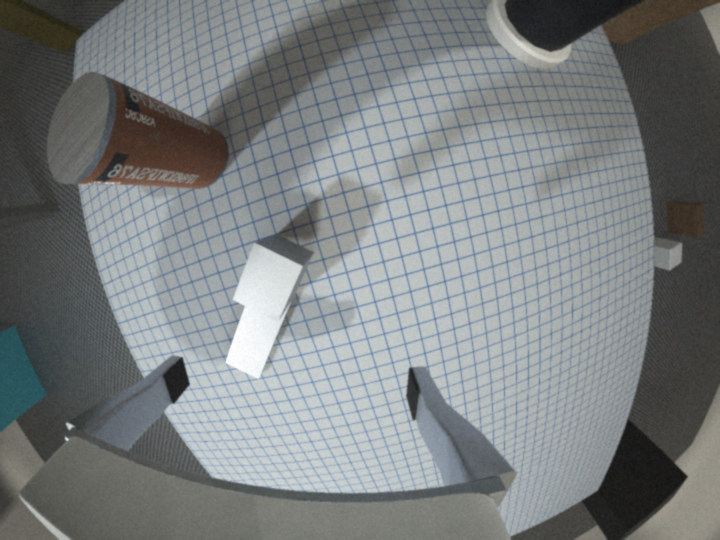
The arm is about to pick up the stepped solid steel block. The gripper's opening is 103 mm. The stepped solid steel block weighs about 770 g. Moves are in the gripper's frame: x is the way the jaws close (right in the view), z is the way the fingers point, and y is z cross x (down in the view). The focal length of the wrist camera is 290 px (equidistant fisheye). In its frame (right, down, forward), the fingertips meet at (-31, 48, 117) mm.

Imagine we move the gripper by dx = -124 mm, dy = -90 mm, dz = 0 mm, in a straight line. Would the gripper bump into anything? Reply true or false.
false
